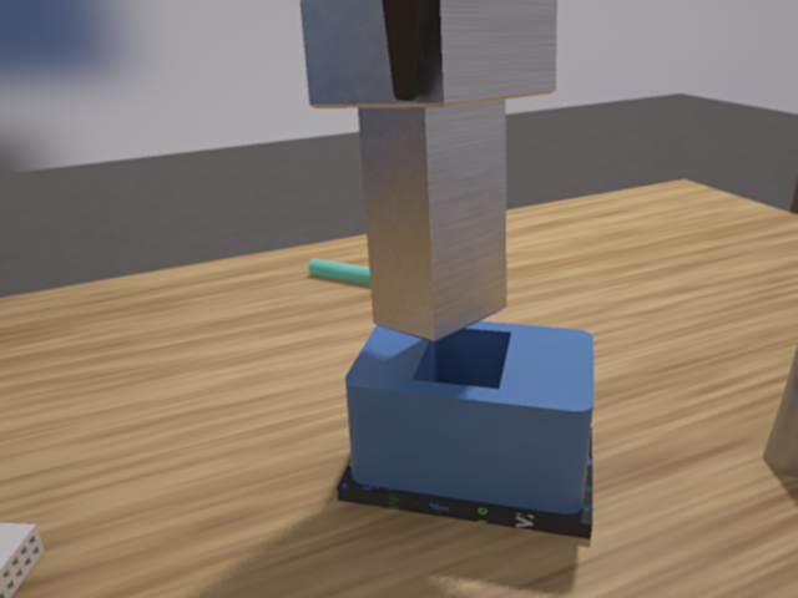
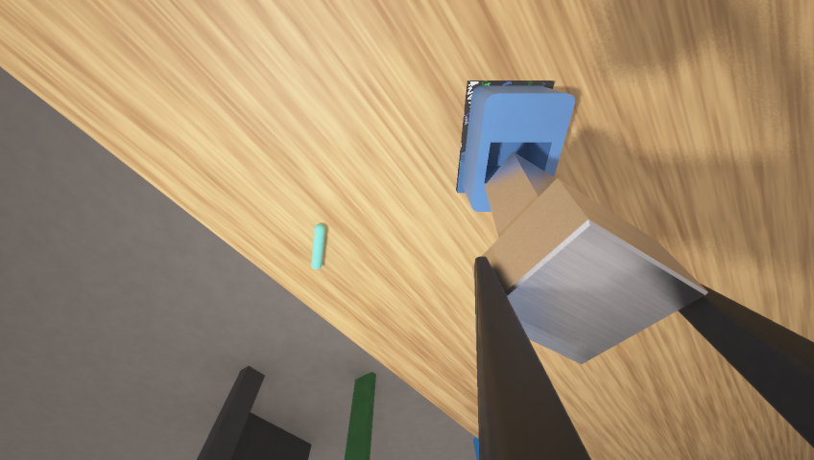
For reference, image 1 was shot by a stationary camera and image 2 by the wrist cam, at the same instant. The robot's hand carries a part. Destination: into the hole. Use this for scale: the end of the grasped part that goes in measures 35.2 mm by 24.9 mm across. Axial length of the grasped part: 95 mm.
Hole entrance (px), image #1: (464,354)
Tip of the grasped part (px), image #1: (441,318)
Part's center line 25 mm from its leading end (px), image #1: (438,240)
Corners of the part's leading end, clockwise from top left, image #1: (378,326), (446,298), (501,310), (434,342)
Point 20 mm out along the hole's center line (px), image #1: (465,297)
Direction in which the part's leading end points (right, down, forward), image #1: [0.06, 0.95, 0.32]
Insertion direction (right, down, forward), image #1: [0.03, 0.90, 0.43]
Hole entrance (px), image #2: (516,163)
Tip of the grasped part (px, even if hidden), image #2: (521,183)
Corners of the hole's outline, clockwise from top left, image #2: (490,142), (552,142), (541,183), (484,183)
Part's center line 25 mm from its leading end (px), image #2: (532,204)
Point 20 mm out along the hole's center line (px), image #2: (528,175)
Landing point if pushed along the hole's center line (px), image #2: (515,175)
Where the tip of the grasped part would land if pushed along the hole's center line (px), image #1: (441,352)
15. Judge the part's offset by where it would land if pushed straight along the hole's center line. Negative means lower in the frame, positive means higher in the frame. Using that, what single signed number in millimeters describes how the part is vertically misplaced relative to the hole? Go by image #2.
-8 mm
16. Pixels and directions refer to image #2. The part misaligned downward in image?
Yes
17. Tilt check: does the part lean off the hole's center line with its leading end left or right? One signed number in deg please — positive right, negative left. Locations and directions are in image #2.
6
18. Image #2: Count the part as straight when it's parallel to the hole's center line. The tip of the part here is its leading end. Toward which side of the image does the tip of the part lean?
Right
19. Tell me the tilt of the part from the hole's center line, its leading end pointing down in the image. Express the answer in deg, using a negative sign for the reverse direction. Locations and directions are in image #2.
-3
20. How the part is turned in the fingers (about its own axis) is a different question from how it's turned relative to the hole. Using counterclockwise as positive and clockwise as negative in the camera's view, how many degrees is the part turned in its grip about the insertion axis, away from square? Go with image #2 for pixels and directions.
-29°
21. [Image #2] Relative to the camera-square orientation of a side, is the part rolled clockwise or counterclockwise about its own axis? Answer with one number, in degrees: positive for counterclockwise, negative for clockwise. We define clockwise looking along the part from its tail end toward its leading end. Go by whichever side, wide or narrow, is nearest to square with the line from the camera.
27
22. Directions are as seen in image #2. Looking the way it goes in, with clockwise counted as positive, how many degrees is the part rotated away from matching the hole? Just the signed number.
+29
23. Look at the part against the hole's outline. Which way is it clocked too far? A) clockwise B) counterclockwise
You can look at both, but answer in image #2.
A
